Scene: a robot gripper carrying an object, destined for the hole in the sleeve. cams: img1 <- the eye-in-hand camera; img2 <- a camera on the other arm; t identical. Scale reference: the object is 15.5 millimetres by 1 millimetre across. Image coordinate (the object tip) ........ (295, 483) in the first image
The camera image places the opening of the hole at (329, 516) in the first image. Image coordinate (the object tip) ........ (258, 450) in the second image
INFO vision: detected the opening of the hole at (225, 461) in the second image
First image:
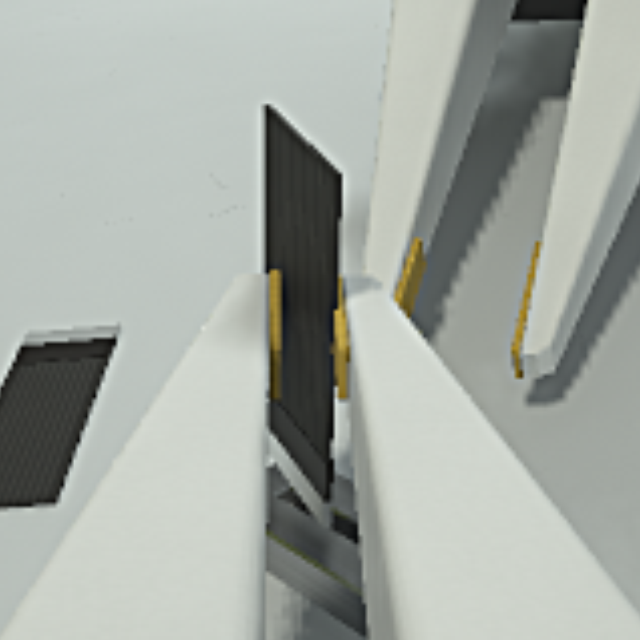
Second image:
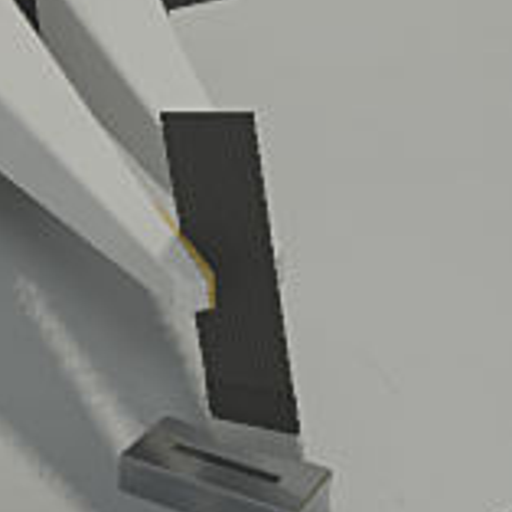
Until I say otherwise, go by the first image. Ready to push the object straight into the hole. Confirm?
No. Swing the object's upper end 7° left and 11° away from the camera, pivoting on its bottom. Turn it 12° counterclockwise, as seen from its upper end. Move the object 3 mm right and 3 mm toward the camera. Then push it straight in.
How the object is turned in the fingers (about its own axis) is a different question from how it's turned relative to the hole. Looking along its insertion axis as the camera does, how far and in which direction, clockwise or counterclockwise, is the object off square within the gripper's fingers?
It's 28° counterclockwise off square in the fingers.
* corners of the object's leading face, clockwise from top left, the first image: (260, 443), (268, 441), (331, 526), (323, 529)
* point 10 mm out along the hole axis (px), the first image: (318, 442)
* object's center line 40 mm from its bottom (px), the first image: (300, 199)
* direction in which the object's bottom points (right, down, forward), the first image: [-0.02, 0.86, 0.50]
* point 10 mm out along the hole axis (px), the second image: (229, 400)
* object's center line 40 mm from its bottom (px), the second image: (214, 169)
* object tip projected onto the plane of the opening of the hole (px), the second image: (257, 468)
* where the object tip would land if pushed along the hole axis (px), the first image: (298, 504)
